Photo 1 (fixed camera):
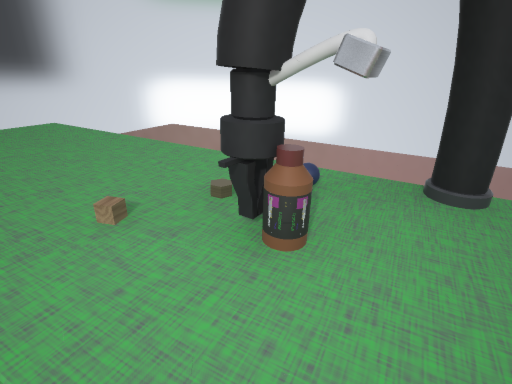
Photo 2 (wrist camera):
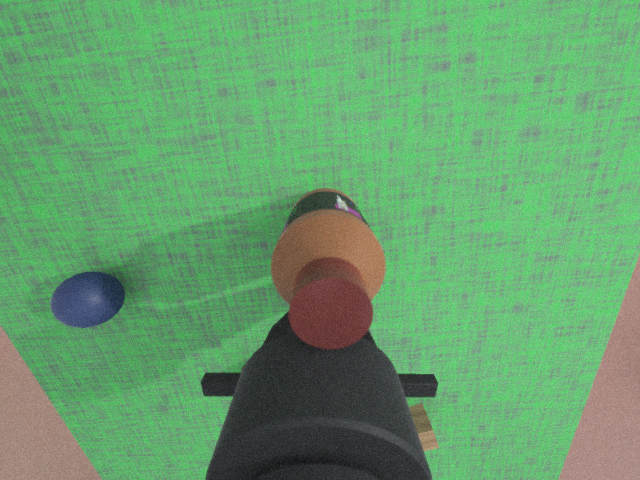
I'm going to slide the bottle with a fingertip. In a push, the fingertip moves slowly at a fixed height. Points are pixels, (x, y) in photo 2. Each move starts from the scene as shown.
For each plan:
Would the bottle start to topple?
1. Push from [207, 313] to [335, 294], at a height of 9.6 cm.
Yes
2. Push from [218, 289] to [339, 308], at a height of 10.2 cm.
Yes
